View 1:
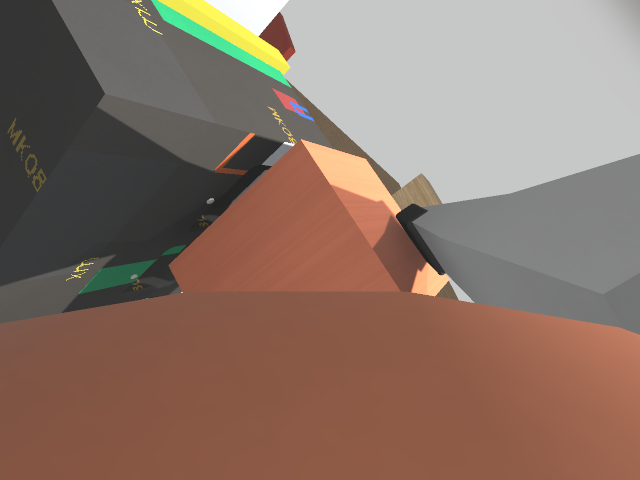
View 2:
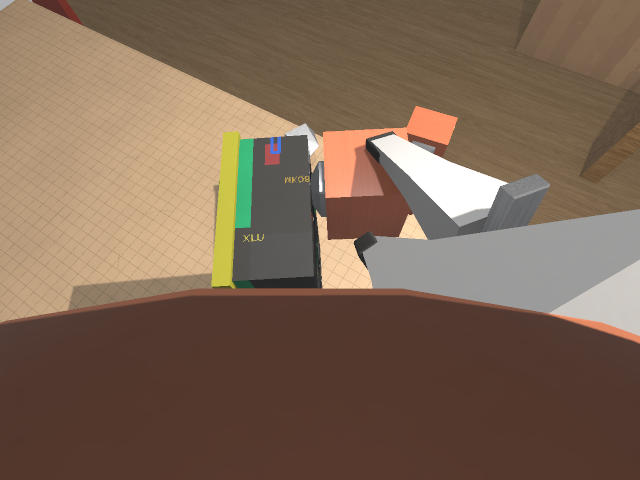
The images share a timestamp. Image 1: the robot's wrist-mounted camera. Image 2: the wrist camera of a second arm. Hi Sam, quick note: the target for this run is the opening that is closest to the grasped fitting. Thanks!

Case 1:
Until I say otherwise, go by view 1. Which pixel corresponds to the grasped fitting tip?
(259, 187)
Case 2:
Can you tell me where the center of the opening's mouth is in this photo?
(244, 200)
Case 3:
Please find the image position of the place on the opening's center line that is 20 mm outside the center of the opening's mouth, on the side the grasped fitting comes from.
(279, 257)
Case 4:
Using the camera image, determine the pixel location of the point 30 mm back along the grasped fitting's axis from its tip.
(314, 275)
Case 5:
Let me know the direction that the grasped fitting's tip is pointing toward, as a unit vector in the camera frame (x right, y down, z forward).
[-0.52, -0.83, 0.19]
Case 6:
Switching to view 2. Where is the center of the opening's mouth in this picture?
(312, 196)
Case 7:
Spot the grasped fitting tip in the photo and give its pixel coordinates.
(311, 190)
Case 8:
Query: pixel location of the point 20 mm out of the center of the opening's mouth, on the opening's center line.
(346, 194)
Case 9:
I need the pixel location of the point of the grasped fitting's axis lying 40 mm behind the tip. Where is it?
(383, 187)
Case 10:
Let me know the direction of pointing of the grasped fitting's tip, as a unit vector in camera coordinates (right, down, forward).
[-1.00, 0.04, 0.03]
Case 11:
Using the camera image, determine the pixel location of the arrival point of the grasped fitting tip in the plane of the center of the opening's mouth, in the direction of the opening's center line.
(311, 190)
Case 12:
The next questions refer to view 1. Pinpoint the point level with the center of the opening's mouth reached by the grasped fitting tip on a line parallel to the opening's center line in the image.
(259, 186)
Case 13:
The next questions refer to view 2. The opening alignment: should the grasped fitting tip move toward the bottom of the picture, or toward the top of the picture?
down
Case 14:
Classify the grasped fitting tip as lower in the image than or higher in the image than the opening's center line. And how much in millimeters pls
higher, 3 mm
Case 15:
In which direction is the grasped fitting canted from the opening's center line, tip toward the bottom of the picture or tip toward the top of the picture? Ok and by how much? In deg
up, 1°
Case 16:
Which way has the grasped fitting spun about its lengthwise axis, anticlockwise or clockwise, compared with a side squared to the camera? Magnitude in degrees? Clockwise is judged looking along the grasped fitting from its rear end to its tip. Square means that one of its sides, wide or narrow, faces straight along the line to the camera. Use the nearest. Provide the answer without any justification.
clockwise, 31°
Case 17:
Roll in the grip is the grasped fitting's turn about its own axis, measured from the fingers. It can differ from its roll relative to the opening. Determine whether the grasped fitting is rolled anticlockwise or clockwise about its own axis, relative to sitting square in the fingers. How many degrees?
anticlockwise, 18°
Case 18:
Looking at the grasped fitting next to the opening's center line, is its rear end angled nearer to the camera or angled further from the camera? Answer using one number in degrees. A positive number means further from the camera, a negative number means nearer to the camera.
-1
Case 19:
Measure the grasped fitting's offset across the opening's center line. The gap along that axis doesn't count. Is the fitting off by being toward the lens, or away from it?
Toward the lens, 6 mm.
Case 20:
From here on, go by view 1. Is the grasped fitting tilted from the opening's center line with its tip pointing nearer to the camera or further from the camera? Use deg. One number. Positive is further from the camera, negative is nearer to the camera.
1
